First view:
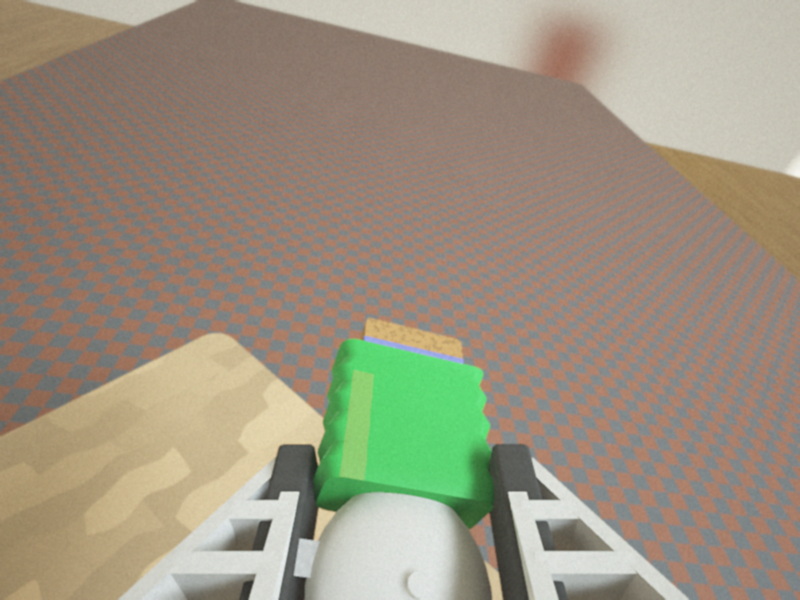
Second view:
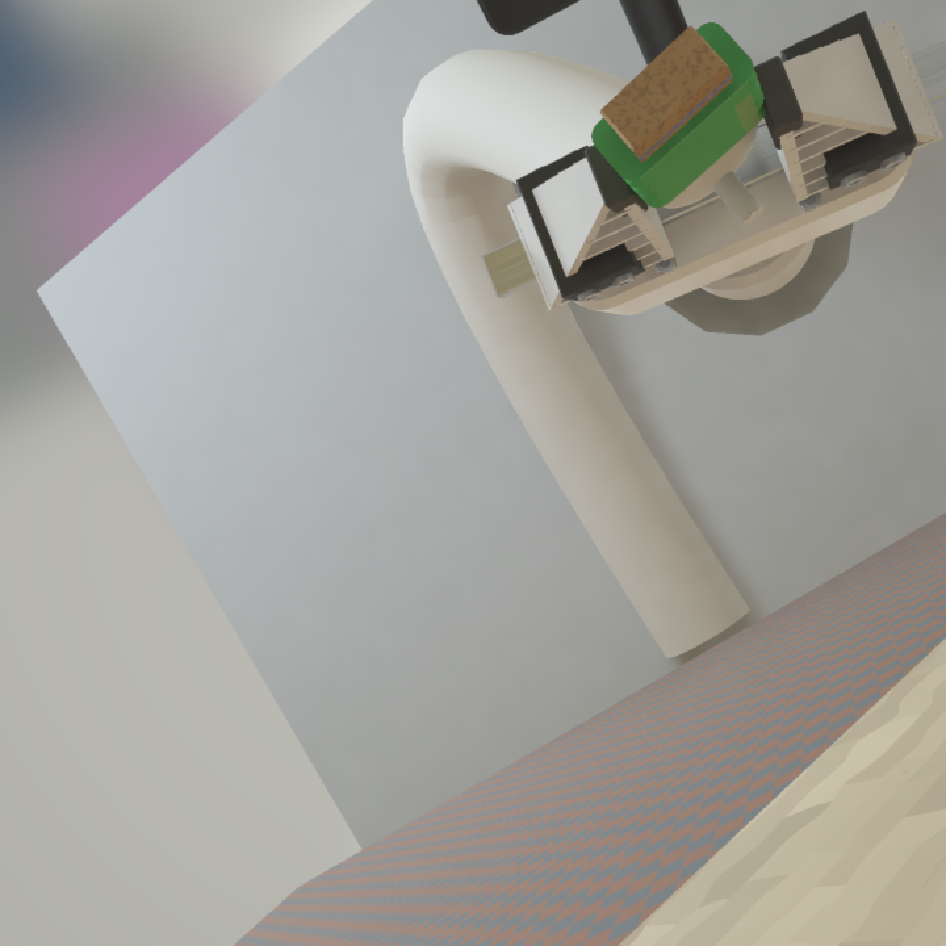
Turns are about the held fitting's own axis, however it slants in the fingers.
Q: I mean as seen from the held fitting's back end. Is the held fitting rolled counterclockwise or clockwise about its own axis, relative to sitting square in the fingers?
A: clockwise
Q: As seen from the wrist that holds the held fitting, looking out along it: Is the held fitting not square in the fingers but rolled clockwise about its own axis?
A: yes
